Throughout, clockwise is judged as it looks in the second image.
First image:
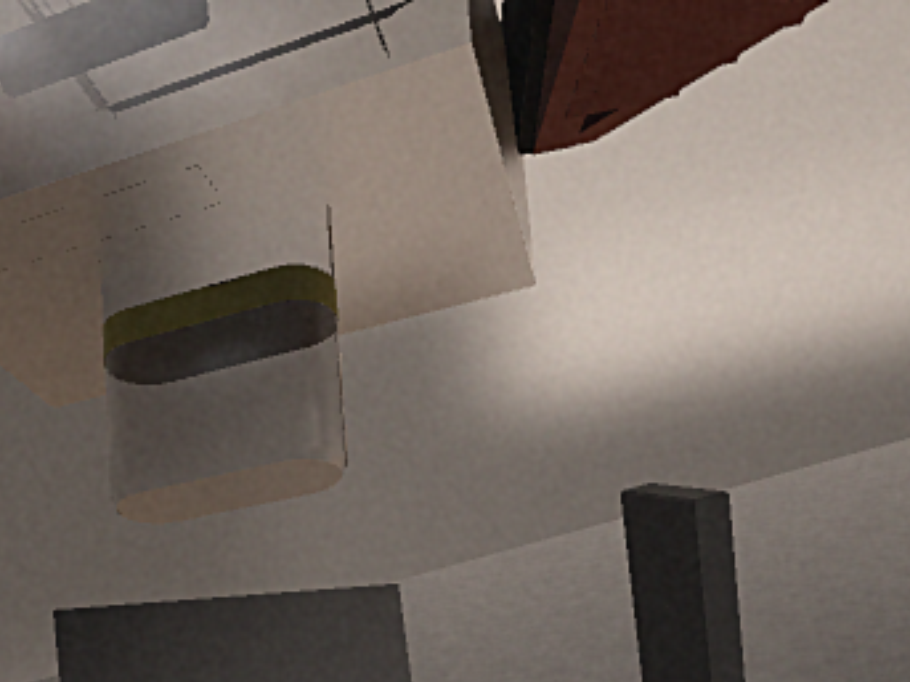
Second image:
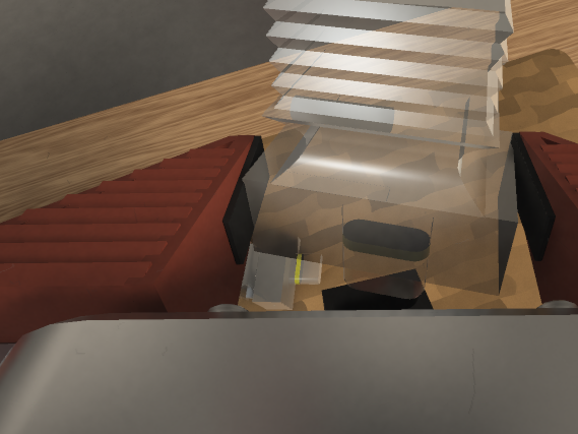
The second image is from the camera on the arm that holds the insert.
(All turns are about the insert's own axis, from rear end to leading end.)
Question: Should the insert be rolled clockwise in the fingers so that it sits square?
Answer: No
